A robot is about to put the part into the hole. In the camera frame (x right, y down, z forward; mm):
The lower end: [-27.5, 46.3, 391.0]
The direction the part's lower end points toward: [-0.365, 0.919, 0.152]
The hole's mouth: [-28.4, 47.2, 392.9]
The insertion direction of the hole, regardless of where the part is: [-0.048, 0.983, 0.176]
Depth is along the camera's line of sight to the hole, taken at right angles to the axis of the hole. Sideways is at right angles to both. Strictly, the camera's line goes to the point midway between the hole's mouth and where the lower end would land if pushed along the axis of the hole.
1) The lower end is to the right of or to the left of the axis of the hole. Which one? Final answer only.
right
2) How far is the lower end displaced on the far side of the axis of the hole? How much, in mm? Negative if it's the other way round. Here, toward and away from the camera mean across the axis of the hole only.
-1.7
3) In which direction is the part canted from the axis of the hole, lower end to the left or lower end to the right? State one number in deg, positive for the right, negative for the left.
-19
